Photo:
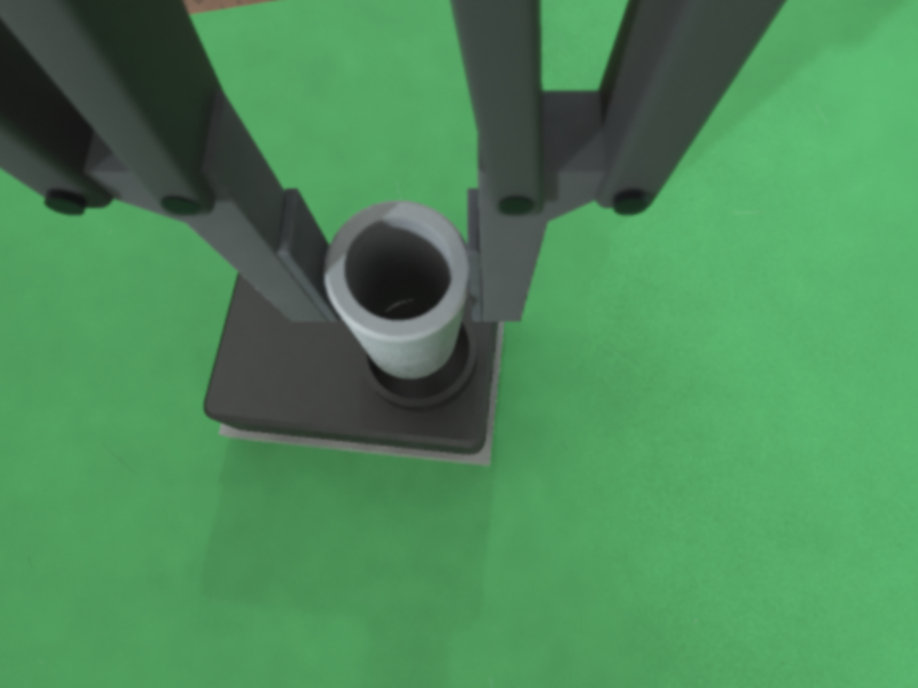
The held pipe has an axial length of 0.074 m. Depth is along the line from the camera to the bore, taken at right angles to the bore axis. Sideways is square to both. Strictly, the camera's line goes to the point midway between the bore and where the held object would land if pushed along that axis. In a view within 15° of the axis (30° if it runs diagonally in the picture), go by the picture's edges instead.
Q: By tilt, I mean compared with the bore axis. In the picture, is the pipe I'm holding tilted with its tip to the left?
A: Yes

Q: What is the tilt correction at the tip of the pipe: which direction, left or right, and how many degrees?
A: Right, 2°

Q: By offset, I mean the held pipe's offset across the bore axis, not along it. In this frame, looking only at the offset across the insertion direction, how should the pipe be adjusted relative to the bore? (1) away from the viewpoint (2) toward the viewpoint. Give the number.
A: 2

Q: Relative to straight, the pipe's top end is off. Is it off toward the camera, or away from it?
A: toward
